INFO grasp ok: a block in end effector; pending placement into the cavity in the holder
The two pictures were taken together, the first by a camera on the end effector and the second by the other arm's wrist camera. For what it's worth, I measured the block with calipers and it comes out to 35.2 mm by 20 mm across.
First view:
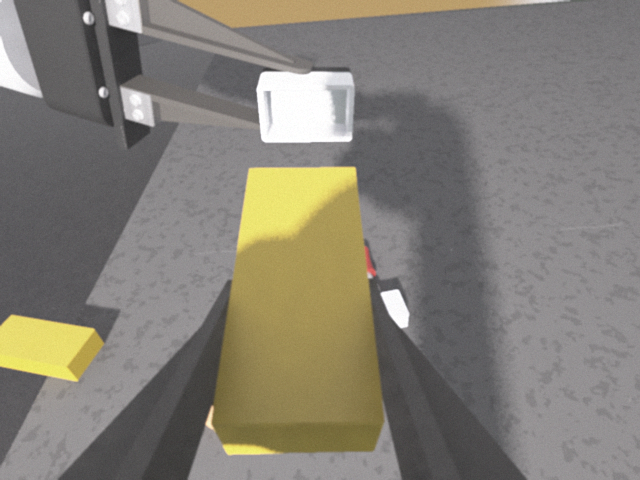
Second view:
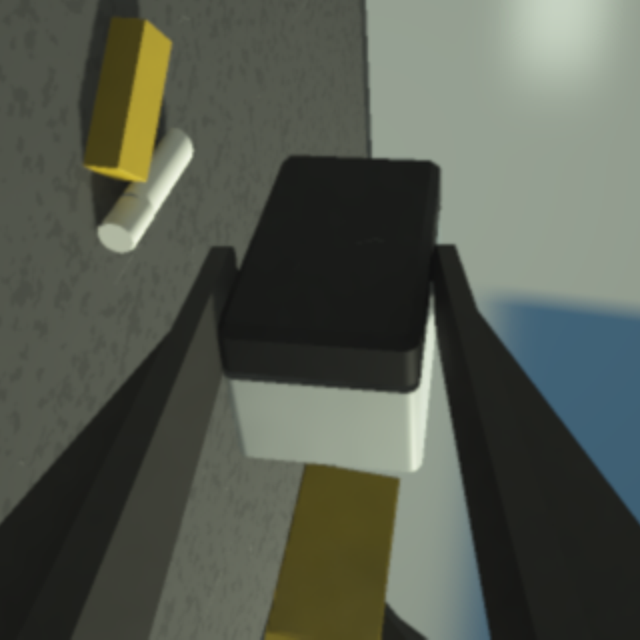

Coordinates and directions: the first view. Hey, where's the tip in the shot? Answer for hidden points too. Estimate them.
[303, 189]
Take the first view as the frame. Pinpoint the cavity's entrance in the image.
[306, 114]
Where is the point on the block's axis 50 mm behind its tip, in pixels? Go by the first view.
[301, 312]
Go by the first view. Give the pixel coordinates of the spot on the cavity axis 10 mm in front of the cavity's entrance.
[306, 124]
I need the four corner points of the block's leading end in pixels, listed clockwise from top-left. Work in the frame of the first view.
[251, 168], [353, 167], [350, 208], [257, 209]
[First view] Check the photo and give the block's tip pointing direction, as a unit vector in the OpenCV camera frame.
[-0.02, -0.74, 0.67]
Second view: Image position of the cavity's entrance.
[350, 353]
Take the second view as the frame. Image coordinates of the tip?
[338, 546]
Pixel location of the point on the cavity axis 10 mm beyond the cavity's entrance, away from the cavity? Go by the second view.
[353, 396]
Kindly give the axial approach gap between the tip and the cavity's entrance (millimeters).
51 mm
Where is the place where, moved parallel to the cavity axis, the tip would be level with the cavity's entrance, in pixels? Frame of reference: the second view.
[317, 355]
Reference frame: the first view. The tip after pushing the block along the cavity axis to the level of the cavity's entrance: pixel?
[304, 125]
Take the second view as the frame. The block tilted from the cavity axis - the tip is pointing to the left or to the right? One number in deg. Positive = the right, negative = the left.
7
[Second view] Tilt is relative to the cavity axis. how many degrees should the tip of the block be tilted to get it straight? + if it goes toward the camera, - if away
-2°
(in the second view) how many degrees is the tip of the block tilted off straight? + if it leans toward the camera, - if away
+2°
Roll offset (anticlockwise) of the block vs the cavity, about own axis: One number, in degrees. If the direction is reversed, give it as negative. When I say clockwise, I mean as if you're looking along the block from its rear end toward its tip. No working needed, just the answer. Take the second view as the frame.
0
